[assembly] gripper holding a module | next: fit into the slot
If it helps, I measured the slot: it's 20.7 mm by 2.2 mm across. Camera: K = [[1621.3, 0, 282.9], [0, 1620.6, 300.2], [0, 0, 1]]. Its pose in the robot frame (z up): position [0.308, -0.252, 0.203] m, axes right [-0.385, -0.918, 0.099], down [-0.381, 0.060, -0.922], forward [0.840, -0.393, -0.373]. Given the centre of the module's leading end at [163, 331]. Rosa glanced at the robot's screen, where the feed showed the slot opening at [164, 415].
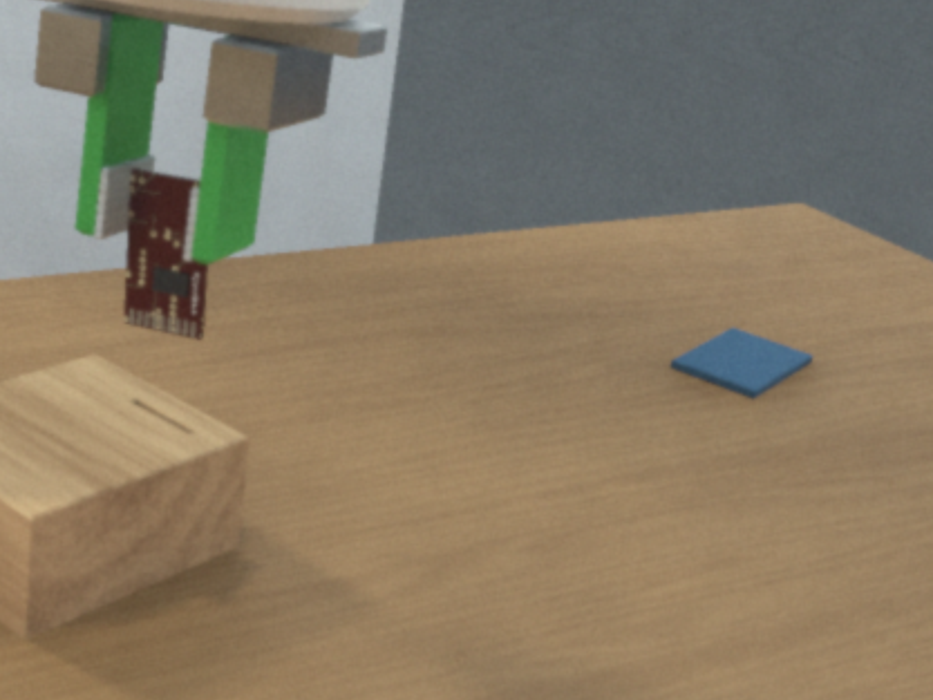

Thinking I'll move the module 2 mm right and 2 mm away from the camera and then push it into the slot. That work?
No. Tilt the module's upper end 4.0° towards the camera, pivoting on its tip. Twist it 20.4° clockwise, as seen from its upper end. Then make that move, and guide it straight in.
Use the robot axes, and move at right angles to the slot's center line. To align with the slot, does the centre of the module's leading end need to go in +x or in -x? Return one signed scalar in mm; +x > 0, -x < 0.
1
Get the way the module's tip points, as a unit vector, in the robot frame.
[-0.07, 0.00, -1.00]
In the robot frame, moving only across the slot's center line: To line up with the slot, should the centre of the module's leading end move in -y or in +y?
-y
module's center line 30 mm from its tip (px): [169, 206]
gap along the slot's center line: 23 mm
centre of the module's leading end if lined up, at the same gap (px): [171, 328]
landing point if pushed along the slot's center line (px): [156, 418]
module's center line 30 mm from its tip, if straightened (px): [172, 209]
